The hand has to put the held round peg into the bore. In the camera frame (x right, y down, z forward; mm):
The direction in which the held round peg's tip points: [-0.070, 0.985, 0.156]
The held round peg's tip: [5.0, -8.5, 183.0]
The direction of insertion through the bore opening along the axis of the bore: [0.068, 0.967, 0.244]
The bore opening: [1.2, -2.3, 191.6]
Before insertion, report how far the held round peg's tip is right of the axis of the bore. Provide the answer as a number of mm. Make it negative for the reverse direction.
4.3
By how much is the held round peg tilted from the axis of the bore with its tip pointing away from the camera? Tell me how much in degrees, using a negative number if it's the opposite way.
-5
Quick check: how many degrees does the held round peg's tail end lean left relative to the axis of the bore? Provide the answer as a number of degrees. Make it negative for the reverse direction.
-8
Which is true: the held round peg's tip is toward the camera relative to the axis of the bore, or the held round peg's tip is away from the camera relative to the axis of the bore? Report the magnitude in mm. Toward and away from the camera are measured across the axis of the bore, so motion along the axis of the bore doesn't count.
toward, 6.8 mm
